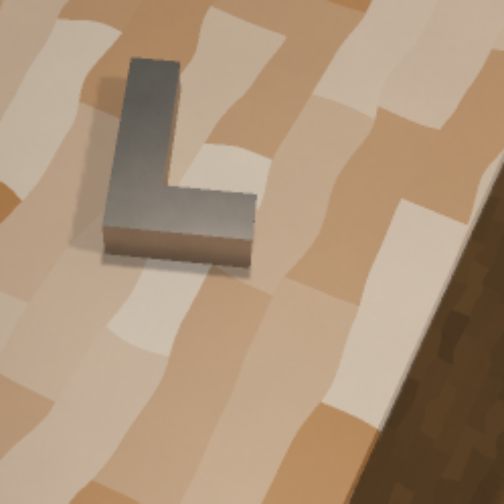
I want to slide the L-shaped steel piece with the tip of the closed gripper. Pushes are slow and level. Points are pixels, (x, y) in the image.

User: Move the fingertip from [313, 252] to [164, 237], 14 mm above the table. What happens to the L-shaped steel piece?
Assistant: It slides, and turns clockwise by about 25° (seen from above).
